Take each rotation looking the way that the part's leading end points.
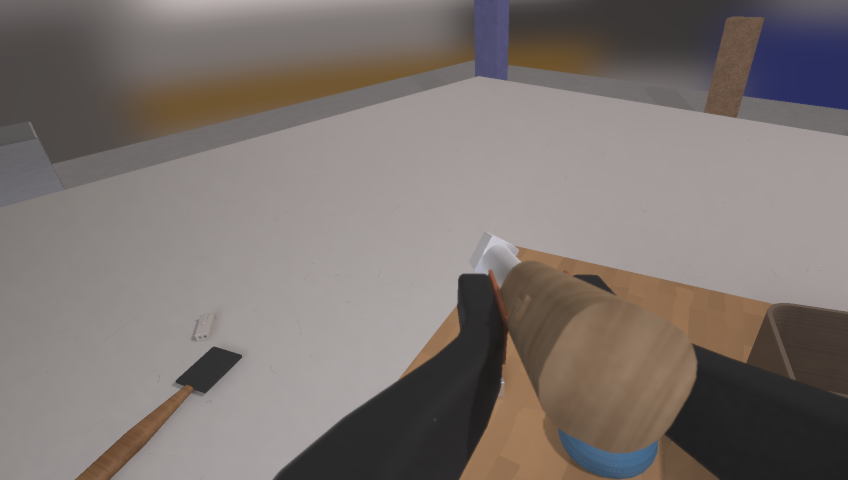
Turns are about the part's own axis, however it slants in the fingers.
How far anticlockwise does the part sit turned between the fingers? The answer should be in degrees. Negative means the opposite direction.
-26.2
